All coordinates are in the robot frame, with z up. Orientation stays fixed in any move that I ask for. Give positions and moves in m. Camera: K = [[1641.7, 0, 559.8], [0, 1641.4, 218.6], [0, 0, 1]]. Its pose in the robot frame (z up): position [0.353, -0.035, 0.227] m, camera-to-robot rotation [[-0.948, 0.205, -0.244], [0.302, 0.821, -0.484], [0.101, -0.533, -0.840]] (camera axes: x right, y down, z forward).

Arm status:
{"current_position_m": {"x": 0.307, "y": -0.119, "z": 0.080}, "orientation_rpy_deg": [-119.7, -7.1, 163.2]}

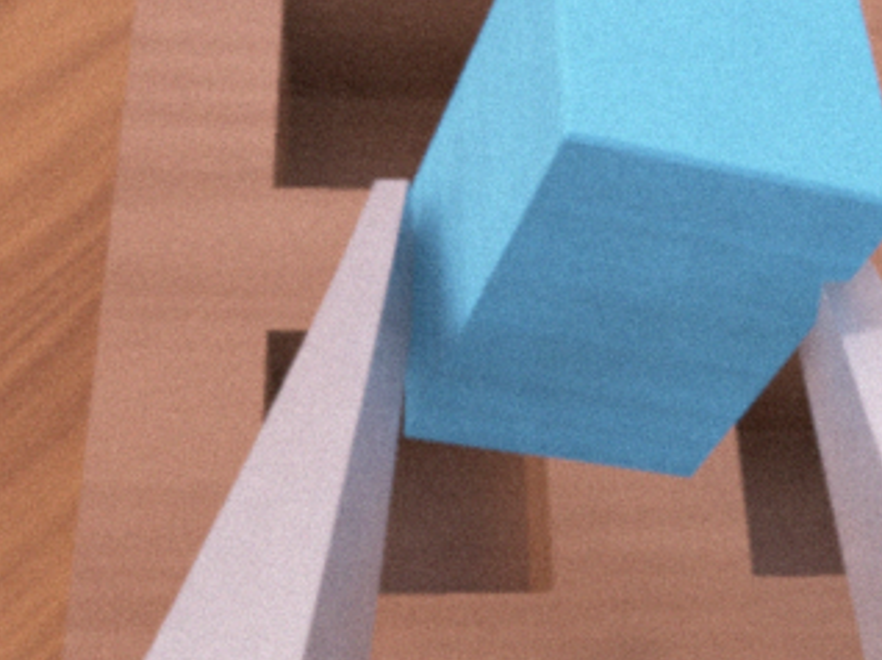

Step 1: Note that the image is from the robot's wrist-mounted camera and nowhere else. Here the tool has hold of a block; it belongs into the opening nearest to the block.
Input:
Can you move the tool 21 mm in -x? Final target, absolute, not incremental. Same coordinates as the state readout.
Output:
{"x": 0.286, "y": -0.119, "z": 0.080}
